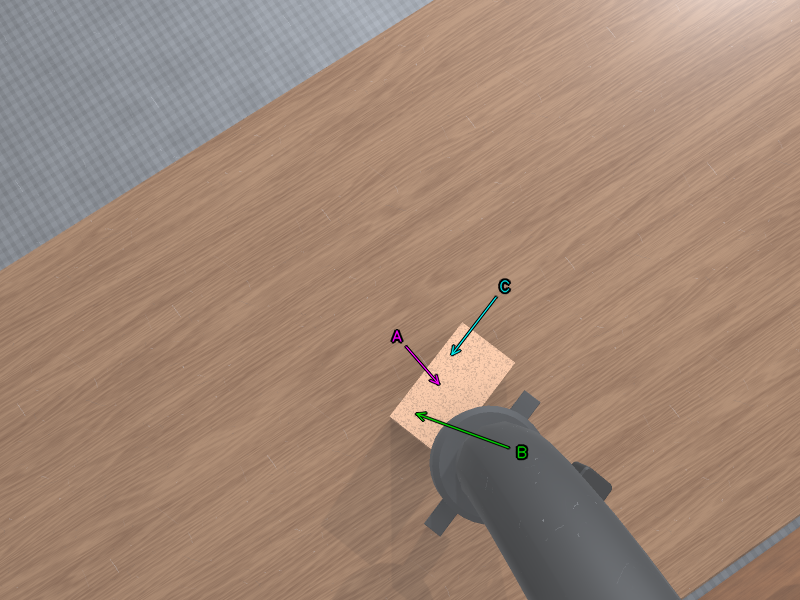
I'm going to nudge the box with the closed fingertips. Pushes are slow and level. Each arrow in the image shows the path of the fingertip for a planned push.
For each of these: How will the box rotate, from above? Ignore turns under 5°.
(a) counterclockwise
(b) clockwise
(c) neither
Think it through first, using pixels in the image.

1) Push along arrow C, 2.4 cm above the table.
Center of mass: [450, 391]
Path: [496, 297] to [451, 354]
Looking along the push, its line passes 1.7 cm right of the center of mass.
Pushing on the right turns it counterclockwise.
Answer: a
